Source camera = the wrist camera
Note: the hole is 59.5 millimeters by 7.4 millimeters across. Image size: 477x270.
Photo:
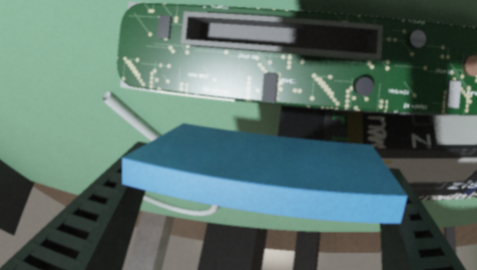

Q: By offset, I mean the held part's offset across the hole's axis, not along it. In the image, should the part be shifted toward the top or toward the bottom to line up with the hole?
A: Toward the top
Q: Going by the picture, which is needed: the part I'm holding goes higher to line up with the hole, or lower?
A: higher
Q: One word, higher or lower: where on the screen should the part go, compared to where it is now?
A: higher
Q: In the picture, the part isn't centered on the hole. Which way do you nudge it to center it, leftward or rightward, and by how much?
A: Rightward, 2 mm
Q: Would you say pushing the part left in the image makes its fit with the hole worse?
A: Yes
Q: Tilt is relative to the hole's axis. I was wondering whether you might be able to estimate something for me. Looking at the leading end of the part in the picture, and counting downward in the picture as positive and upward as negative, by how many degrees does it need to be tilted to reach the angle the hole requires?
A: +2.5°
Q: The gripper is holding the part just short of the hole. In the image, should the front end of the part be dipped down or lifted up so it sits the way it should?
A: down
